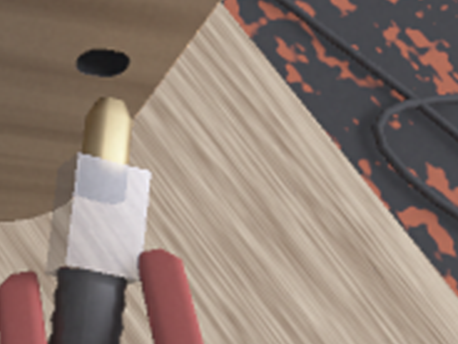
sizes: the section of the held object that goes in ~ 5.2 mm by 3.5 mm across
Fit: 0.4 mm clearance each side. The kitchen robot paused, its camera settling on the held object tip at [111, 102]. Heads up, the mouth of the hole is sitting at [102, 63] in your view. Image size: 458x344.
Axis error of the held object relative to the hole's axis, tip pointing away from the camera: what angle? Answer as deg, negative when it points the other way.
-11.3

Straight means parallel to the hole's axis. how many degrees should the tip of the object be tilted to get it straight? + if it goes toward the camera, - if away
-11.3°

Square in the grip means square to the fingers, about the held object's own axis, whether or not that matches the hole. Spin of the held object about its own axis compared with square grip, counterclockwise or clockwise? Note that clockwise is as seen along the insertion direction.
Clockwise

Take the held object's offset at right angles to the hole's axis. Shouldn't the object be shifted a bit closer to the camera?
Yes

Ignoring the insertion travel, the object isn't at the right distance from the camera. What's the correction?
Bring it closer to the camera.

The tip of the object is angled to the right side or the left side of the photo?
It is angled to the right side.

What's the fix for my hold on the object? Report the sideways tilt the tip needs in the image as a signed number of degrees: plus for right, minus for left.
-15.9°

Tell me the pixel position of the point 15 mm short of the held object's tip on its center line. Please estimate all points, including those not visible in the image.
[96, 236]

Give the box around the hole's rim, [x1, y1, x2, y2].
[76, 48, 129, 76]

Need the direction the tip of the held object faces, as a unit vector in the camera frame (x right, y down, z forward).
[0.11, -0.96, 0.24]

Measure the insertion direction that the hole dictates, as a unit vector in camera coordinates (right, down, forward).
[-0.14, -0.88, 0.46]

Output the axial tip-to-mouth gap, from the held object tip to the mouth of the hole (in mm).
4.1

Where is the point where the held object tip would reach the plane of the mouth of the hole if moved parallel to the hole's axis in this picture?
[105, 71]

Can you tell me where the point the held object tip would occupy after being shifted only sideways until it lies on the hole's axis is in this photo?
[108, 93]
